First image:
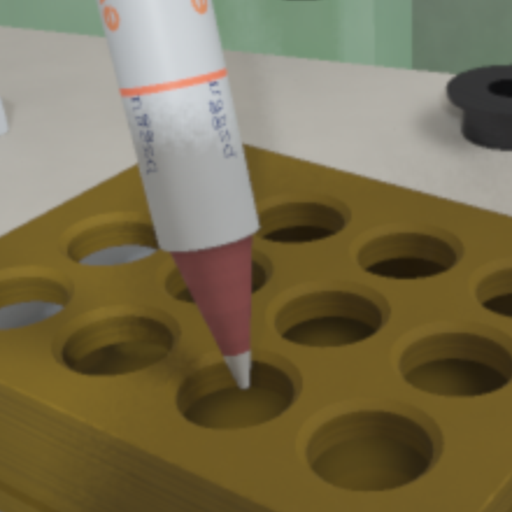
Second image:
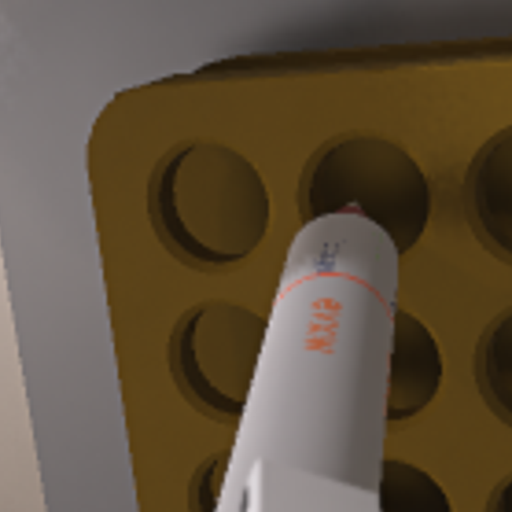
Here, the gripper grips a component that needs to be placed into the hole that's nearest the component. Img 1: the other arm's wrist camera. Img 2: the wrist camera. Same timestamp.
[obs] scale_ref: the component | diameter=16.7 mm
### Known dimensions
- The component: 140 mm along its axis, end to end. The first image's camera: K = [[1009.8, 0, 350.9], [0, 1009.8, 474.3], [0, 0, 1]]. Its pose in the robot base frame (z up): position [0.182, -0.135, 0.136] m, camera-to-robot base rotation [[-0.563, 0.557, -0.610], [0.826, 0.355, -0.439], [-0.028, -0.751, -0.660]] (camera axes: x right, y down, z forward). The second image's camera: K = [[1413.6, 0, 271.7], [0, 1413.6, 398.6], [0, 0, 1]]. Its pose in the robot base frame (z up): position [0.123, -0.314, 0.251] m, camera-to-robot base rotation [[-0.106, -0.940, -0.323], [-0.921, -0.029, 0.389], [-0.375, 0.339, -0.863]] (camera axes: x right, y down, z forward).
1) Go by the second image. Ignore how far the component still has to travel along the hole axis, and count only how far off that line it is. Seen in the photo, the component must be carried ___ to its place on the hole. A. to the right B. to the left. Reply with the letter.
A
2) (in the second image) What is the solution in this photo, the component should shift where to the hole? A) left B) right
B
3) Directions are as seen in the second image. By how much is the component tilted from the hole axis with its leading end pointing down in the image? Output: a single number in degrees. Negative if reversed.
-5
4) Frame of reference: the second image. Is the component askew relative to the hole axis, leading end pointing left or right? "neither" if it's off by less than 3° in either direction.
Left
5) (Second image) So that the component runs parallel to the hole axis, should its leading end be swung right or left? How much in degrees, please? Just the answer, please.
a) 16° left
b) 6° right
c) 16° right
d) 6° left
c
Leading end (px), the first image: (244, 386)
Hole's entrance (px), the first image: (234, 386)
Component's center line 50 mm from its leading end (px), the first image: (175, 88)
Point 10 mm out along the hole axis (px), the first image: (227, 339)
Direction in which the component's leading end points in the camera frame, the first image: [0.17, 0.88, 0.44]
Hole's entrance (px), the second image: (365, 202)
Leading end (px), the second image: (353, 206)
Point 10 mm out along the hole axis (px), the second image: (345, 216)
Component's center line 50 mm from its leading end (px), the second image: (331, 328)
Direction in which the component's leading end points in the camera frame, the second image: [0.11, -0.45, 0.89]
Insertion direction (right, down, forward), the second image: [0.38, -0.34, 0.86]
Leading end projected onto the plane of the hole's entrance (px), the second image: (354, 205)
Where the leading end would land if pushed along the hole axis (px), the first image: (244, 388)
